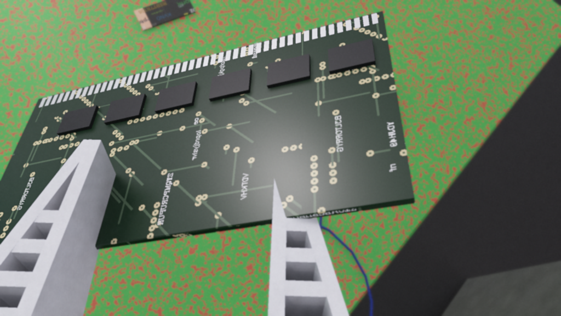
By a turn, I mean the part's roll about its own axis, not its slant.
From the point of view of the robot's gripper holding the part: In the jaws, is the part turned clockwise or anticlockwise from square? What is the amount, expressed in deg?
anticlockwise, 19.6 deg
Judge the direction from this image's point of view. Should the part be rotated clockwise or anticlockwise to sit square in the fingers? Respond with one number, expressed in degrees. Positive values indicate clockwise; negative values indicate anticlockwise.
19.6
